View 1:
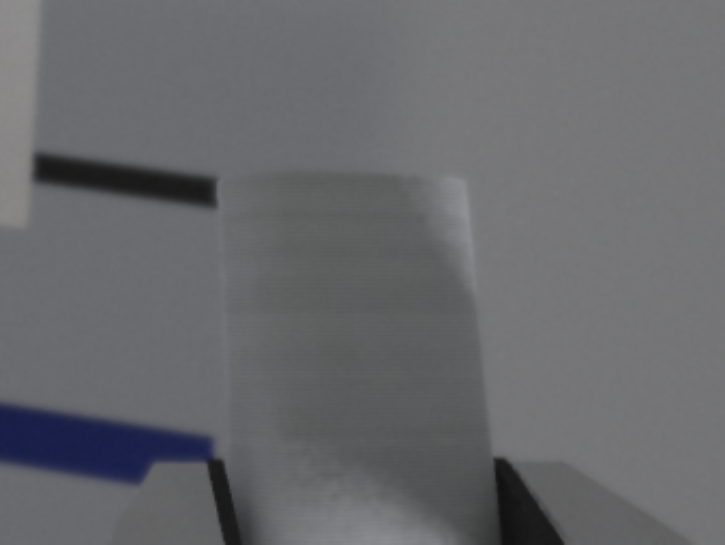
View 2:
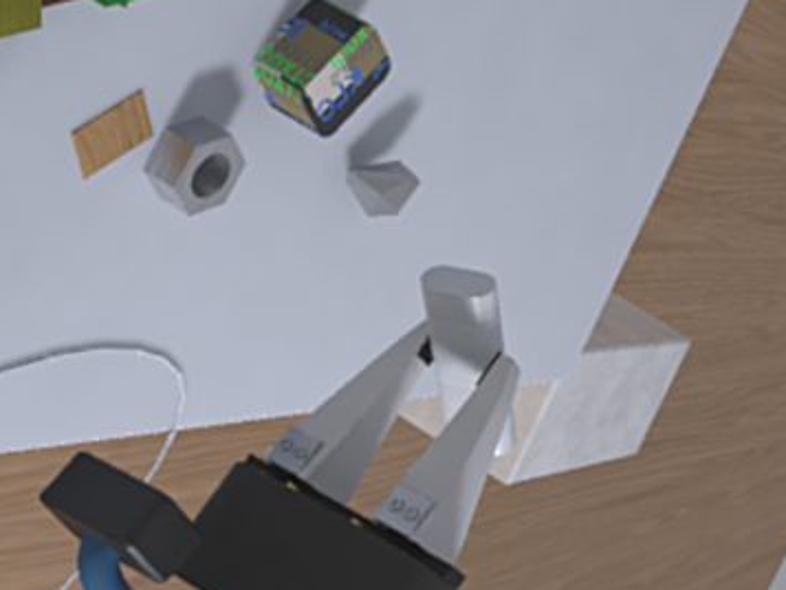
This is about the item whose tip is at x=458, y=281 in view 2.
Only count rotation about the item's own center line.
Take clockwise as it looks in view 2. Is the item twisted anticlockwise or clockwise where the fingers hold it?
Anticlockwise
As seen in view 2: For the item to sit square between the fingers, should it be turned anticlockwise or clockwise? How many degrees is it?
Clockwise, 18°
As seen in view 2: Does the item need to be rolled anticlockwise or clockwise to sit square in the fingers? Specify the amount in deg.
Clockwise, 18°
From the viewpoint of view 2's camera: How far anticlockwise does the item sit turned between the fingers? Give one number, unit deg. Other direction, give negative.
18
